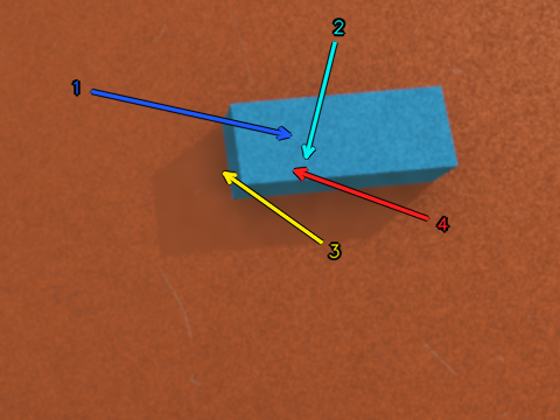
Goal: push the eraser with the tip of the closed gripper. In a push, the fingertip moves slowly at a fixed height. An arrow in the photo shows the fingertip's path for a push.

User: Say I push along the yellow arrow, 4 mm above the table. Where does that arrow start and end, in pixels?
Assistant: From (321, 242) to (224, 173)

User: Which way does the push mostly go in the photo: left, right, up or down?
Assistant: left

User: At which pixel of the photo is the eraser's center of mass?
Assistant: (334, 143)

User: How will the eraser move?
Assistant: It slides, and turns clockwise by about 15° (seen from above).
